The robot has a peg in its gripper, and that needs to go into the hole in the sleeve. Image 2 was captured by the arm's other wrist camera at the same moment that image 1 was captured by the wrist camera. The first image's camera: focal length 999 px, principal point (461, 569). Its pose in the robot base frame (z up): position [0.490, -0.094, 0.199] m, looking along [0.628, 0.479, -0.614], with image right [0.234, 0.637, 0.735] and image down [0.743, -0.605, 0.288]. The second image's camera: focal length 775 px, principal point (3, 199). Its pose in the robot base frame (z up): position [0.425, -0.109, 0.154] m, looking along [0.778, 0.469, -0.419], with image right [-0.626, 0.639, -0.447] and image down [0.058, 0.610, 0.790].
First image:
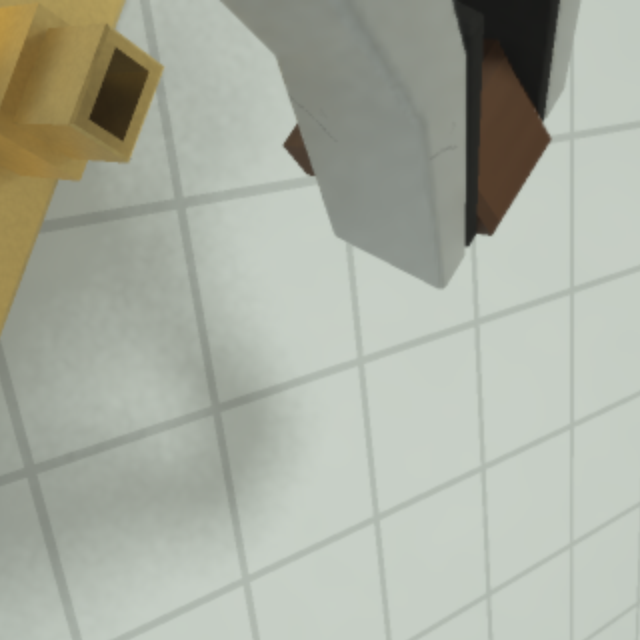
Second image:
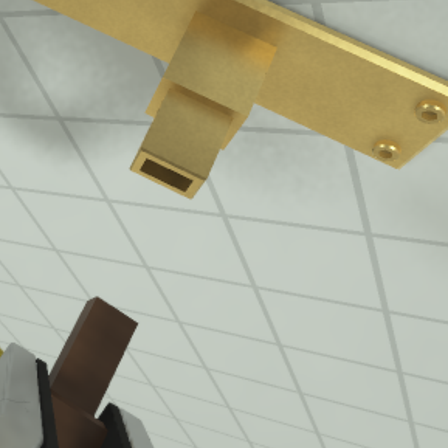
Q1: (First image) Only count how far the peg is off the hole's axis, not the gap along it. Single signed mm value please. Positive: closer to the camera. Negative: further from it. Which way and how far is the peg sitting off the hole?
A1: -10

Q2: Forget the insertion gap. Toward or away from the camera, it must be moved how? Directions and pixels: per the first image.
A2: Toward the camera

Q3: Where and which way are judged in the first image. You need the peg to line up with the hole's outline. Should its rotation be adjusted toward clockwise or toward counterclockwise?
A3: It should be adjusted toward counterclockwise.

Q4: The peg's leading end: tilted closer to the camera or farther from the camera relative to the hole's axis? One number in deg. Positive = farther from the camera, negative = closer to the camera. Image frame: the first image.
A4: 1.3

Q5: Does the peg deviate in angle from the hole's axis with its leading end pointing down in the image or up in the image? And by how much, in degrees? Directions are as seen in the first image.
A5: up, 1.3 deg

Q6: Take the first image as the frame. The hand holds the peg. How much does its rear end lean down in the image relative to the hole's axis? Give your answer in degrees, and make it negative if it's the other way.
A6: 1.3
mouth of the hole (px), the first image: (119, 95)
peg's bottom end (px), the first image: (315, 129)
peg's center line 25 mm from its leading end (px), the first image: (477, 140)
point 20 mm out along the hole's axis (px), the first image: (218, 94)
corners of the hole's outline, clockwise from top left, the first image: (115, 46), (149, 71), (123, 141), (88, 119)
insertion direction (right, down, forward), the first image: [-0.74, -0.29, 0.61]
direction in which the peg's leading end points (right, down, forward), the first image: [-0.72, -0.31, 0.62]
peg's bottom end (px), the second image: (112, 312)
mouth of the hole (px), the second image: (166, 175)
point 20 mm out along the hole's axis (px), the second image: (122, 268)
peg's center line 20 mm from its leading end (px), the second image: (62, 413)
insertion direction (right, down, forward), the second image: [0.45, -0.79, 0.42]
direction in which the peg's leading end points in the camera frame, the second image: [0.47, -0.77, 0.42]
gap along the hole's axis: 24 mm
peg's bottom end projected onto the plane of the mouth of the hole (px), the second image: (161, 205)
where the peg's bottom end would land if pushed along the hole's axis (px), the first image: (195, 126)
